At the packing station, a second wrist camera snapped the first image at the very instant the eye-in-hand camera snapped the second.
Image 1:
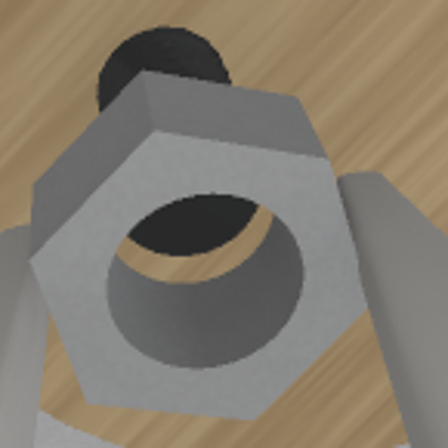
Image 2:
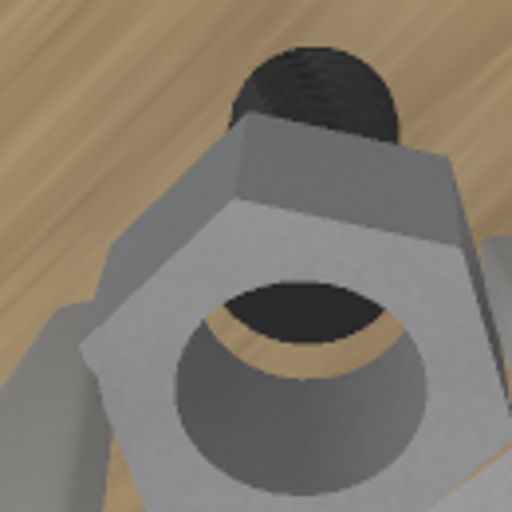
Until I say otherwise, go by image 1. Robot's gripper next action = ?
It's lined up and straight, so guide it straight on.
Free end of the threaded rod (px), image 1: x=187, y=189
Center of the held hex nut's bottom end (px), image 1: x=188, y=206
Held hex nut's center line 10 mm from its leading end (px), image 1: x=201, y=261
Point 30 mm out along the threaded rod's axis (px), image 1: x=231, y=380
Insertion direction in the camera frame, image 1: [-0.17, -0.30, 0.94]
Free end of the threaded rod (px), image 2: x=306, y=261
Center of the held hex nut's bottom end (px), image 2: x=307, y=284
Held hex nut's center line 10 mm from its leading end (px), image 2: x=303, y=360
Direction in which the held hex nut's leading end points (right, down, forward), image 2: [-0.03, -0.34, 0.94]
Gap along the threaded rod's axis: 3 mm
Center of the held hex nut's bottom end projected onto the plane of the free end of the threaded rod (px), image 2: x=308, y=261
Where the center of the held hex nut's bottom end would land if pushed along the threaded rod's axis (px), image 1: x=185, y=189
